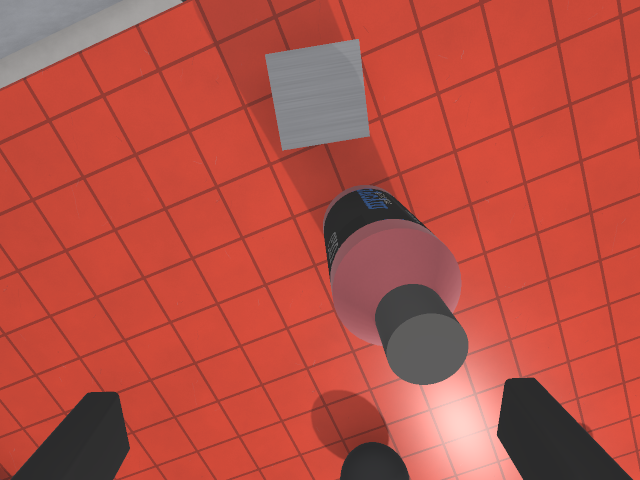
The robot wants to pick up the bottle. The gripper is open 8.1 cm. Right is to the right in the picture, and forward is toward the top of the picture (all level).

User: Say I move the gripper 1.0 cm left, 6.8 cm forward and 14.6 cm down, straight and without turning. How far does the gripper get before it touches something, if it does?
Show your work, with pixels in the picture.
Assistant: Path of the gripper's tip: (314, 415) to (289, 103)
Height above the table: 20.2 cm to 5.7 cm
Nothing is in the way.
Answer: All the way

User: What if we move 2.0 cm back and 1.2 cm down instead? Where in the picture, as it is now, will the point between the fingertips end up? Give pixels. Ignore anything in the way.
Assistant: (314, 446)

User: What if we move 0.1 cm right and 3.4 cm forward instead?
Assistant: (320, 270)
